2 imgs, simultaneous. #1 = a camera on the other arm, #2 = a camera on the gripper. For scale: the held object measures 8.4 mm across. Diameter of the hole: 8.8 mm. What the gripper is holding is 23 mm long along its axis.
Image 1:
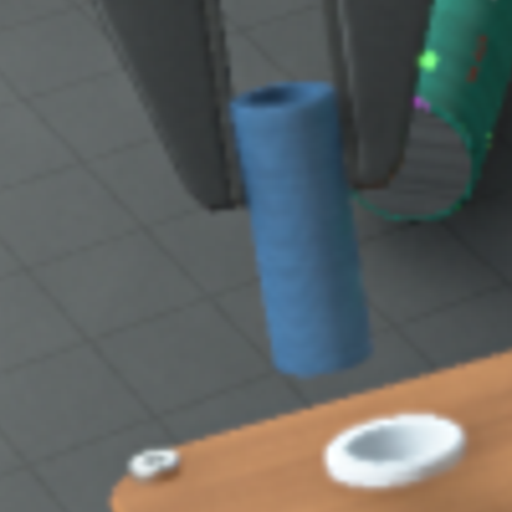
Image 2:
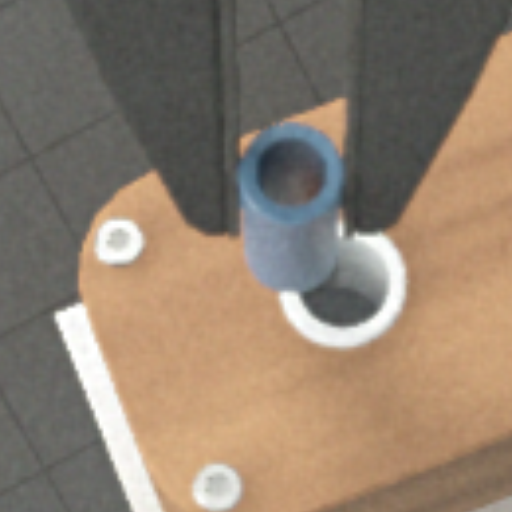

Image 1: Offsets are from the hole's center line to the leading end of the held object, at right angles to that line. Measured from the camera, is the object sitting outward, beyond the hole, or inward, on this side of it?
Outward
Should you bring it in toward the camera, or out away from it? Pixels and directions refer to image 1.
In toward the camera
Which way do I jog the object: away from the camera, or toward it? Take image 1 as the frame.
toward
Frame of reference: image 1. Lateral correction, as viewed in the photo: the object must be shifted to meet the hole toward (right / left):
Right
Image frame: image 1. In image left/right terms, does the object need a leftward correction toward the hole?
No
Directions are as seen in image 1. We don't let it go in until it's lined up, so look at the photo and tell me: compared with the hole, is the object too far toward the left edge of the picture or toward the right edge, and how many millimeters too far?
Toward the left edge, 4.8 mm
